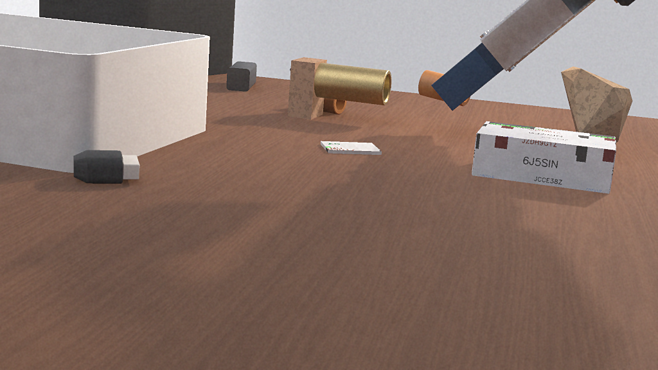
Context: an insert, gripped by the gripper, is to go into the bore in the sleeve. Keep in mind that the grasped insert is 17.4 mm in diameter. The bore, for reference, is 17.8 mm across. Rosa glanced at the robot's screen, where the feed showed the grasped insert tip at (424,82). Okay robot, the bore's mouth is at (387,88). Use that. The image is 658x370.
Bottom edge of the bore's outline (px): (385,101)
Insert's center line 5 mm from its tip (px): (430,84)
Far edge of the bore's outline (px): (390,88)
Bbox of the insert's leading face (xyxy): [418, 69, 430, 95]
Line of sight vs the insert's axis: 66°
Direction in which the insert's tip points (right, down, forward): [-0.84, -0.28, 0.46]
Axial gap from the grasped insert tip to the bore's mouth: 25 mm
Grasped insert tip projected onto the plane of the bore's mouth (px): (388,78)

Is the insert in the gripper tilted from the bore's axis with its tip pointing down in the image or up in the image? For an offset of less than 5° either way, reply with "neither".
Up

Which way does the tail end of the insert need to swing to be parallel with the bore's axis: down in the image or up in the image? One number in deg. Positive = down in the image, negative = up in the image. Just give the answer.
-7

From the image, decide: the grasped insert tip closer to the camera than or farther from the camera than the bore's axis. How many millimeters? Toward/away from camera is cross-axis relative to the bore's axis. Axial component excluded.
Hard to tell from this view: somewhere between 9 mm closer and 3 mm farther. A closer look or another angle would help.

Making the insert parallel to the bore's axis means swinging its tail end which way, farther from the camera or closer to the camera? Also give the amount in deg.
Farther, 12°

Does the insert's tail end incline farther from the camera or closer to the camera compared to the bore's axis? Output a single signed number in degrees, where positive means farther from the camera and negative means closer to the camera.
-12

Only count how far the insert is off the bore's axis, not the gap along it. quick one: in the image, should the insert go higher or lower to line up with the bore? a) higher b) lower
b

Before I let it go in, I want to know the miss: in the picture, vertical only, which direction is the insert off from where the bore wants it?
Up
